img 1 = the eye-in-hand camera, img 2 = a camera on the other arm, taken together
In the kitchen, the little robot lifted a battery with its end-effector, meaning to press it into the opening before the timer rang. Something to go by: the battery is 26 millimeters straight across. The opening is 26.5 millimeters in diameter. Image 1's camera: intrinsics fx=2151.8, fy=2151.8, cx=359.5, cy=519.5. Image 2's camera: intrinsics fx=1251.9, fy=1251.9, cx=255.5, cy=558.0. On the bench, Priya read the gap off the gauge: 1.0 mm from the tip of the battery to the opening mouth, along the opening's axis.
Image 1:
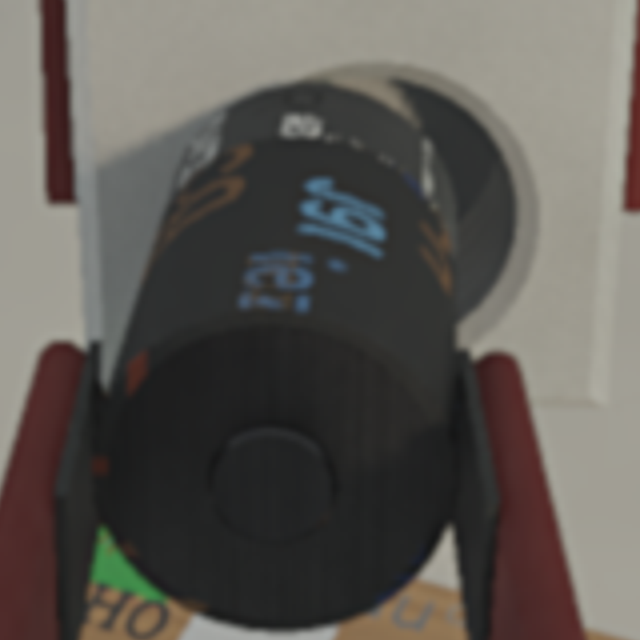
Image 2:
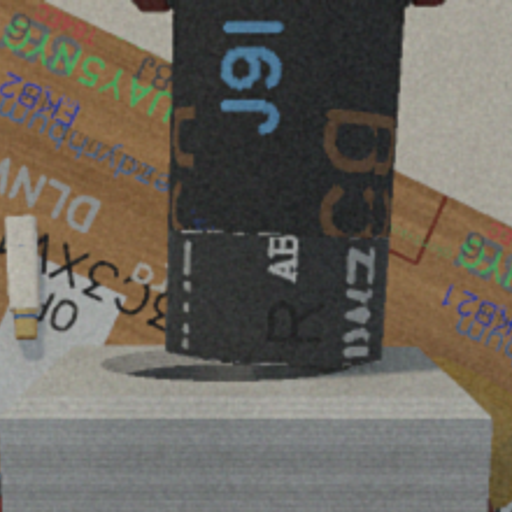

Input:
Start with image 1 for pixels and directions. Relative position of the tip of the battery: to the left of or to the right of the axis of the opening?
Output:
left
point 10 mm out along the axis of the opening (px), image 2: (226, 278)
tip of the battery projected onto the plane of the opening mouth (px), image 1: (312, 217)
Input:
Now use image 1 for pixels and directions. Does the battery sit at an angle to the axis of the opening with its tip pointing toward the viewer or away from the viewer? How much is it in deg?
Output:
toward, 2°
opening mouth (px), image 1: (374, 225)
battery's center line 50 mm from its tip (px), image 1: (273, 479)
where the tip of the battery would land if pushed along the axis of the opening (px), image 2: (273, 364)
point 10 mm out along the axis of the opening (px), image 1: (375, 263)
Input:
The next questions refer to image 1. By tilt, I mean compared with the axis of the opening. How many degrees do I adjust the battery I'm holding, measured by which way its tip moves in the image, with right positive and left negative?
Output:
-2°
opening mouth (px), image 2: (226, 363)
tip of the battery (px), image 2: (273, 356)
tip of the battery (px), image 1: (312, 220)
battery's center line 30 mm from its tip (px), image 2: (285, 90)
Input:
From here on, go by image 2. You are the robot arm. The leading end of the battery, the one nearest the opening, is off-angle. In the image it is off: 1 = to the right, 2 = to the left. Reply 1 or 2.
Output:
2
